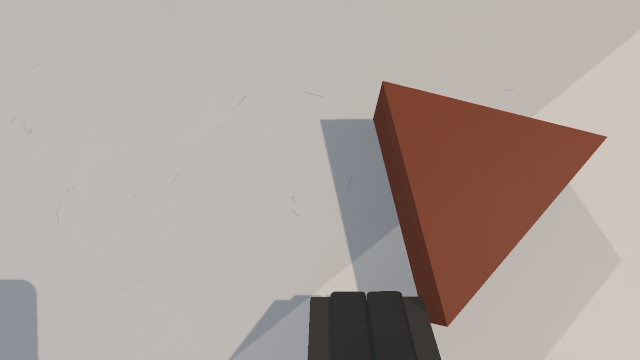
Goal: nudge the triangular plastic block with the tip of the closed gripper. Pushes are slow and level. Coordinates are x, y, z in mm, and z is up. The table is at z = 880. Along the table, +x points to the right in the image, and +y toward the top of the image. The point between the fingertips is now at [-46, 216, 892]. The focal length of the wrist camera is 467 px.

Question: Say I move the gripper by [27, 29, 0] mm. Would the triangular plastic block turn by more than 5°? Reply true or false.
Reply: true
